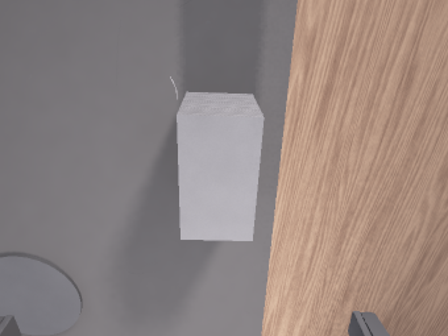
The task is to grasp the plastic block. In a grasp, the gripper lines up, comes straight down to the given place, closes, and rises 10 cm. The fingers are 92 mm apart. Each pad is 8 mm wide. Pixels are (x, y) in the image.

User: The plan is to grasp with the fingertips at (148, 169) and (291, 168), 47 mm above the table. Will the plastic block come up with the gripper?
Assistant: Yes.
